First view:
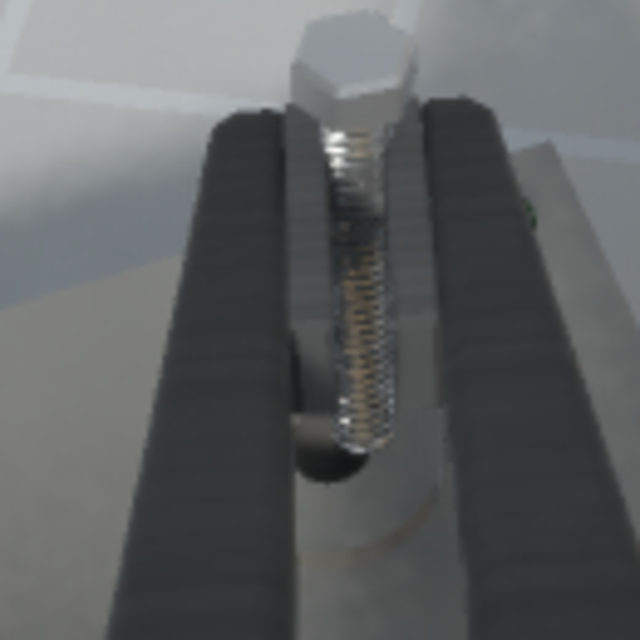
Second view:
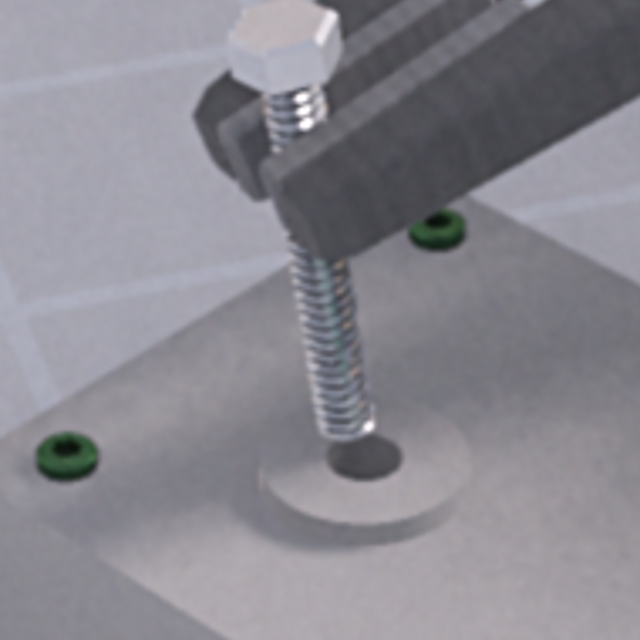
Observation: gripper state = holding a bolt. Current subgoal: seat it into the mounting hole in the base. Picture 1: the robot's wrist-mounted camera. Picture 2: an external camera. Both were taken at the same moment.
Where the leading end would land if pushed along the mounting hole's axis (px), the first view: (364, 440)
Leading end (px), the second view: (346, 424)
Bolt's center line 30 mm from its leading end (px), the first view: (354, 79)
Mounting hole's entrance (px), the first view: (329, 444)

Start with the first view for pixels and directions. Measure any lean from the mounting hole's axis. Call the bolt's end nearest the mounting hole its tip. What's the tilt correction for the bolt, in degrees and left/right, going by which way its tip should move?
3° right
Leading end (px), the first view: (363, 428)
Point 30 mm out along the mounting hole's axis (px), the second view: (362, 82)
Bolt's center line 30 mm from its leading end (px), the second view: (286, 54)
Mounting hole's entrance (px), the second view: (364, 457)
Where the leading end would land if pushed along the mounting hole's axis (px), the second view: (346, 441)

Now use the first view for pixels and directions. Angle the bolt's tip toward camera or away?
away

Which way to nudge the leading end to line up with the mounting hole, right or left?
Left

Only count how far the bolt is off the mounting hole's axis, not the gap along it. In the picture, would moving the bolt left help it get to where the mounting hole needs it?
Yes
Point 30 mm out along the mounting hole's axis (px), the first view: (289, 146)

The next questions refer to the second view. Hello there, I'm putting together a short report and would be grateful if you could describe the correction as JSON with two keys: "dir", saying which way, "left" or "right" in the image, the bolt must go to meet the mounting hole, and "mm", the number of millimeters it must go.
{"dir": "right", "mm": 1.2}

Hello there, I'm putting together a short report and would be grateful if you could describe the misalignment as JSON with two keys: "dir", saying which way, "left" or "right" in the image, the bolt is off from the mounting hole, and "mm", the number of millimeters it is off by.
{"dir": "left", "mm": 1.2}
